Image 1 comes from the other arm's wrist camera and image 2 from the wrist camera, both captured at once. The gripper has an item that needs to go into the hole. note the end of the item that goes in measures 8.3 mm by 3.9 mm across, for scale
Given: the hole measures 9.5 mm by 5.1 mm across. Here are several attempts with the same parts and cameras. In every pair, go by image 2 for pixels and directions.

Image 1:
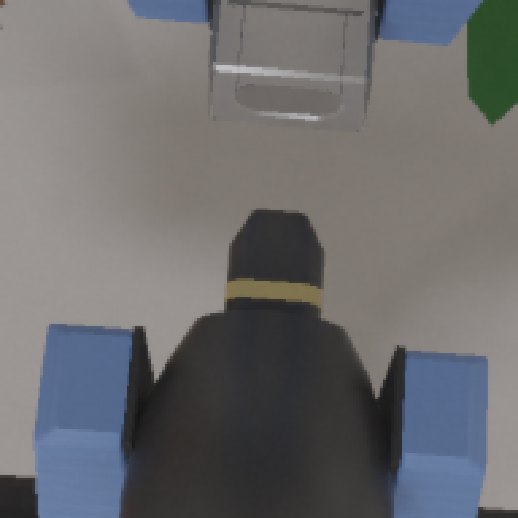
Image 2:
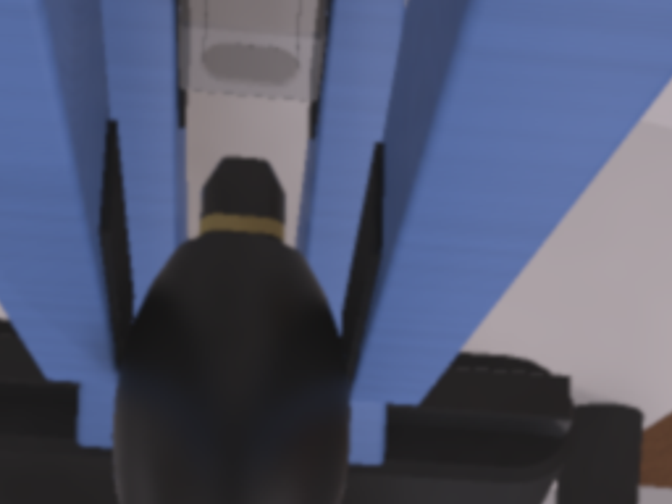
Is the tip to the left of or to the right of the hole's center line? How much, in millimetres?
0 mm
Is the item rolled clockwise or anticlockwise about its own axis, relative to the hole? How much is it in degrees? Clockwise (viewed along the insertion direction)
0.0°
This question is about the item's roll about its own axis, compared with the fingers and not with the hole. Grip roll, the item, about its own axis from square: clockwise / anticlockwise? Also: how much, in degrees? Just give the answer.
0.0°
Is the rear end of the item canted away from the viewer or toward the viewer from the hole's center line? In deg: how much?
0.0°
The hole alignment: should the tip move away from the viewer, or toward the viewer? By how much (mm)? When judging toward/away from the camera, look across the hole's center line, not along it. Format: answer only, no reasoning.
0 mm
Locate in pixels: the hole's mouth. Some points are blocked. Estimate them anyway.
(250, 65)
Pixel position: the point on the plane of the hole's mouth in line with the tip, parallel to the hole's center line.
(250, 65)

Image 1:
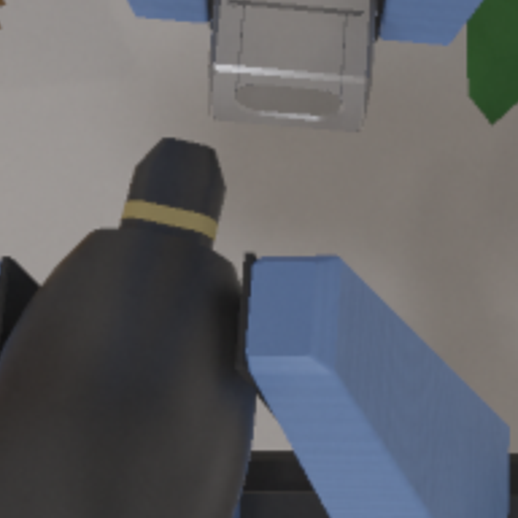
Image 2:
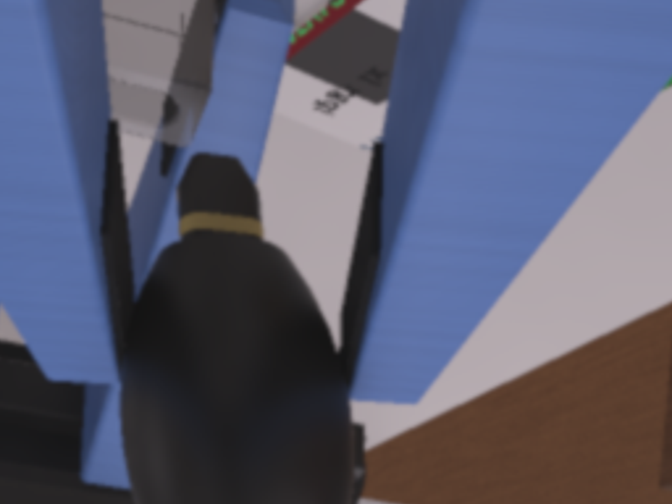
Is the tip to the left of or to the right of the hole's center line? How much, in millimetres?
right, 9 mm
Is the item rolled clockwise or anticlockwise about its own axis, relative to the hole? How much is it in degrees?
clockwise, 1.2°
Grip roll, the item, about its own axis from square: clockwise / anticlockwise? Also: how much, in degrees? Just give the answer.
clockwise, 15.5°
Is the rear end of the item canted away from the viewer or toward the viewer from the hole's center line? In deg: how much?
away, 1.5°
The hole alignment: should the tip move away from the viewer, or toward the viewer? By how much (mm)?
toward, 1 mm
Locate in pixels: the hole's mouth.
(129, 103)
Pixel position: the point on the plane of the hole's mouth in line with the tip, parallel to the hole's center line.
(217, 118)
